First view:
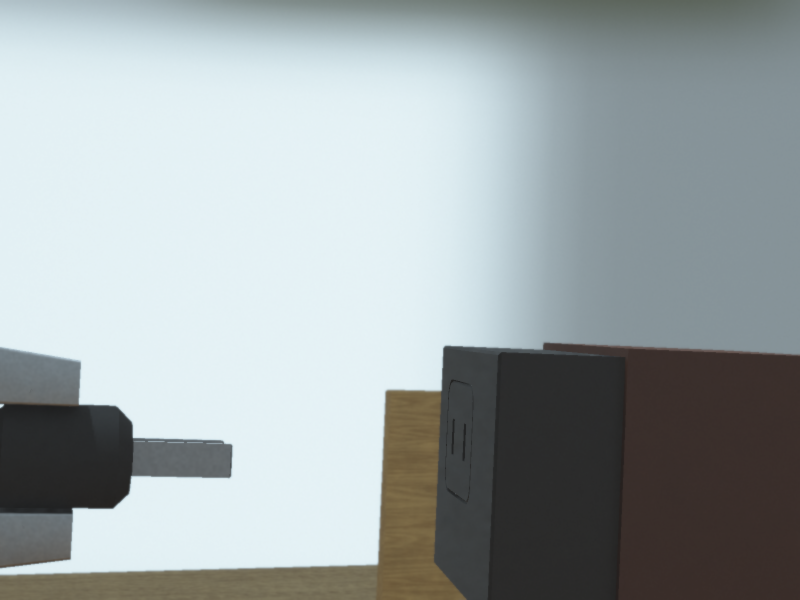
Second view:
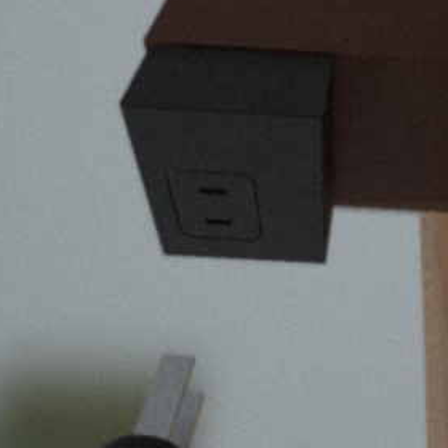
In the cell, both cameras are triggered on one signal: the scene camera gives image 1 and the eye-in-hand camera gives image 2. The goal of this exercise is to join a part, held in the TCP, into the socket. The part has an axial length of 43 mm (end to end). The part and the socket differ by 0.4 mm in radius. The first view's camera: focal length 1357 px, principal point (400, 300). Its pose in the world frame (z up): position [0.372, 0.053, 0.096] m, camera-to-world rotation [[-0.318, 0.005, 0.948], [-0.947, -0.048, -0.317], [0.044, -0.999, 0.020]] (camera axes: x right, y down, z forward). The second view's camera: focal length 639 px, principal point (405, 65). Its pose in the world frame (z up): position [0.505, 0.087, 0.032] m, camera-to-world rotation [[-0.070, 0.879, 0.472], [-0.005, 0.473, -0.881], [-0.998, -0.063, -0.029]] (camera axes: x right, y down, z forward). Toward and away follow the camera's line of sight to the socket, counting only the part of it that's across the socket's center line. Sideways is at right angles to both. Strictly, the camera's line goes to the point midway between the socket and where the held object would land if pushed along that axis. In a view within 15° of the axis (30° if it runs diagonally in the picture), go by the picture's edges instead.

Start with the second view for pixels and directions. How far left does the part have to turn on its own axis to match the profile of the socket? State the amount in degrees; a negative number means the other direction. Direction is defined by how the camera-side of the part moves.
-2
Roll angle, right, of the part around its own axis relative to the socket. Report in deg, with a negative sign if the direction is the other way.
-2
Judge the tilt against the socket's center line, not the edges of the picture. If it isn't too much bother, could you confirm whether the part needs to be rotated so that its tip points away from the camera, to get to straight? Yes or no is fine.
No
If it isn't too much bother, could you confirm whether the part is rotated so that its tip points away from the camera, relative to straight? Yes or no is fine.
Yes
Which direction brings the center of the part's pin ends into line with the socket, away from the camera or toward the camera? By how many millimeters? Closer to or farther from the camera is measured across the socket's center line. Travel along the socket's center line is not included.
away, 3.9 mm
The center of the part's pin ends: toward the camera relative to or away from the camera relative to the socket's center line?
toward
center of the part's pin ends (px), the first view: (227, 458)
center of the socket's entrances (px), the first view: (458, 439)
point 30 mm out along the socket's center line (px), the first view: (305, 434)
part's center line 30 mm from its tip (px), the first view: (64, 454)
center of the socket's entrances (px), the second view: (216, 207)
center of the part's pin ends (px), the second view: (184, 374)
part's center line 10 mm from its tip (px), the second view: (168, 423)
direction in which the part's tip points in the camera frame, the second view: [0.01, -0.54, 0.84]
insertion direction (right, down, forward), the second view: [0.02, -0.63, 0.77]
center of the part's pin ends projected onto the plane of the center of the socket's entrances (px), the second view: (233, 201)
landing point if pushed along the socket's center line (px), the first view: (459, 465)
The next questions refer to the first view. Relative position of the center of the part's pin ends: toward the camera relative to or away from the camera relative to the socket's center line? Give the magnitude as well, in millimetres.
toward, 2.2 mm
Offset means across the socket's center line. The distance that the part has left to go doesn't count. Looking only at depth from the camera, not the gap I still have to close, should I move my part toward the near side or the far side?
Toward the far side.
